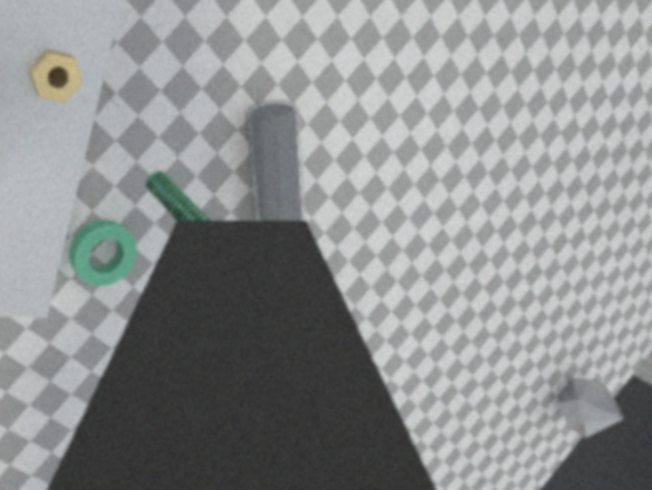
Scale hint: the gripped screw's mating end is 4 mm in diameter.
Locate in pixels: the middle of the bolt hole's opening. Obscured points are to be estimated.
[58, 77]

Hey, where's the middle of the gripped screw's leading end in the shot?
[155, 180]

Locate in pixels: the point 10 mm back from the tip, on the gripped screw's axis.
[187, 214]

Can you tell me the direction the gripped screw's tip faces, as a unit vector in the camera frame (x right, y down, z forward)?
[-0.56, -0.57, 0.60]

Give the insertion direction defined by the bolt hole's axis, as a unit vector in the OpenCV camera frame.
[-0.53, -0.39, 0.75]

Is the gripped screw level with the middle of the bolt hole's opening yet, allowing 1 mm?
No

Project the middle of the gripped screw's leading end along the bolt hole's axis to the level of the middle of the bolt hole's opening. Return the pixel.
[63, 116]

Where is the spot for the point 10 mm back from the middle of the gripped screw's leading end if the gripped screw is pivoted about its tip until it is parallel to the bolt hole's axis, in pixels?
[185, 201]

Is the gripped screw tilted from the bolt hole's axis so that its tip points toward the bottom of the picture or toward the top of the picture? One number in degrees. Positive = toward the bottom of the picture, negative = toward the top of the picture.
-14

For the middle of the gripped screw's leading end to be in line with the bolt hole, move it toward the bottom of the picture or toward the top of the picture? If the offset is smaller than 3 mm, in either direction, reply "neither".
Up

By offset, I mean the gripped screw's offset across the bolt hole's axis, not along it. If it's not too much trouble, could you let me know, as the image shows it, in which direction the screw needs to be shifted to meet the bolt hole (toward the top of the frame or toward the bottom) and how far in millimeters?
Toward the top of the frame, 7.8 mm

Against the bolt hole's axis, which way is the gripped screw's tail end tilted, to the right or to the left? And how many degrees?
Right, 3°

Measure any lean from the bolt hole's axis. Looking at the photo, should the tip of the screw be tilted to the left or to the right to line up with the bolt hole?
To the right.
